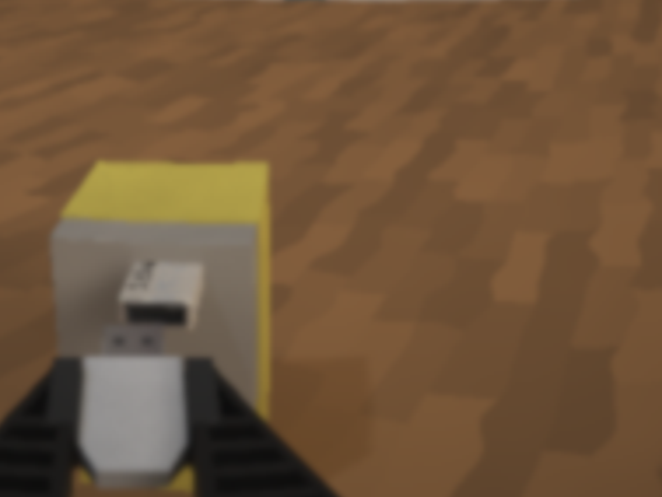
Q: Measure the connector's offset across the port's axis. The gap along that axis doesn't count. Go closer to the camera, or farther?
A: Closer.
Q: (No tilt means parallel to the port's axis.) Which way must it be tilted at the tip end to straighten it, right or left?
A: right
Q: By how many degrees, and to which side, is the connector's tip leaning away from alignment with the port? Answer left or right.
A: 13 degrees, left
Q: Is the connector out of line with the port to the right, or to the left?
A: left
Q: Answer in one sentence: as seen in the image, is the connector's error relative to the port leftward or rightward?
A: Its error is leftward.
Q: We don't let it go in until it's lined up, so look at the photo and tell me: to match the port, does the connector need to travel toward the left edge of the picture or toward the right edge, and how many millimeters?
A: Toward the right edge, 3.0 mm
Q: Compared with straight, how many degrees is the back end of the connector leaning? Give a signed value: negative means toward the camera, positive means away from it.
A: +5°
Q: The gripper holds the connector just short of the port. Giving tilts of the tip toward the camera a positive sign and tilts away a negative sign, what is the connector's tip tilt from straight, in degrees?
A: +5°
